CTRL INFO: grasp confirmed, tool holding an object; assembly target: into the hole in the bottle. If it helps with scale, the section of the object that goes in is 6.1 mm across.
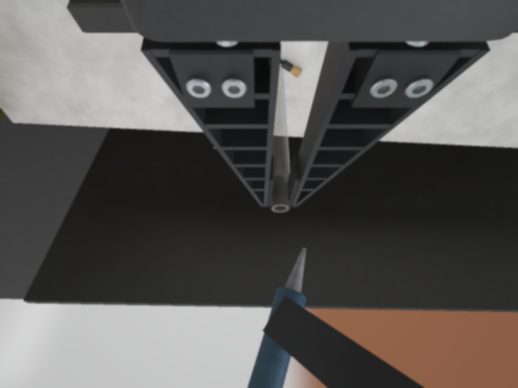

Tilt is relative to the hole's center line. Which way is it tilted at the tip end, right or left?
right

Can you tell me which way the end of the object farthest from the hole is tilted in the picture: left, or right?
Left

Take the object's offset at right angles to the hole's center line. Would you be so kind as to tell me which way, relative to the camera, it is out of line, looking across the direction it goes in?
Toward the camera

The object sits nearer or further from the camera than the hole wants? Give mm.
Nearer, 25.4 mm.

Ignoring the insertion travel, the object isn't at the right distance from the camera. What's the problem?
It's too close to the camera.

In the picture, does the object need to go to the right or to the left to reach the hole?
It needs to go to the left.

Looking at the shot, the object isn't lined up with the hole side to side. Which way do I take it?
Left
